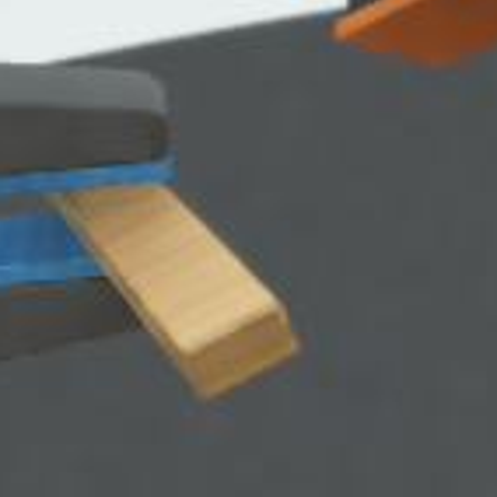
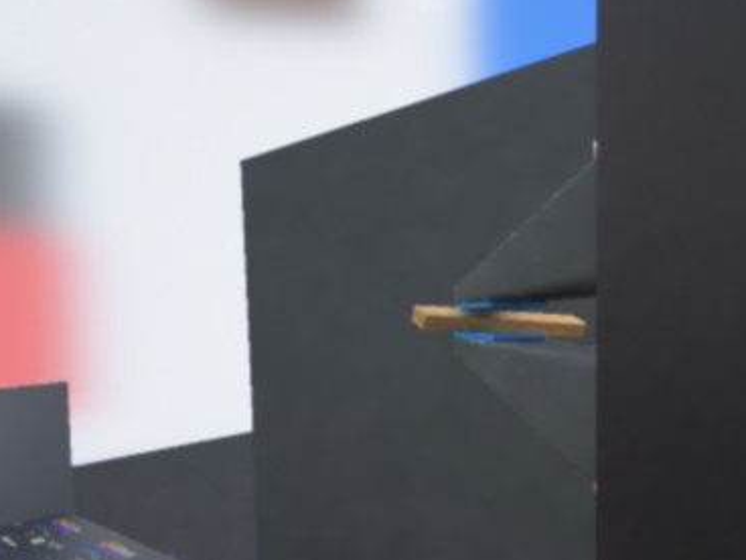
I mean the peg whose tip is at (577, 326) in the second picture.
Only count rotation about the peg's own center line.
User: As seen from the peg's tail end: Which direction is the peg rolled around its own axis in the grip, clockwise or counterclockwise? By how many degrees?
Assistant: clockwise, 19°
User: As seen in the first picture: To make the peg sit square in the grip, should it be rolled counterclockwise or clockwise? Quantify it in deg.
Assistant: clockwise, 19°
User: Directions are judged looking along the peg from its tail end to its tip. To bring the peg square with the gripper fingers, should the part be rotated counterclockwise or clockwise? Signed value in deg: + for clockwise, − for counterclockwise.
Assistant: -19
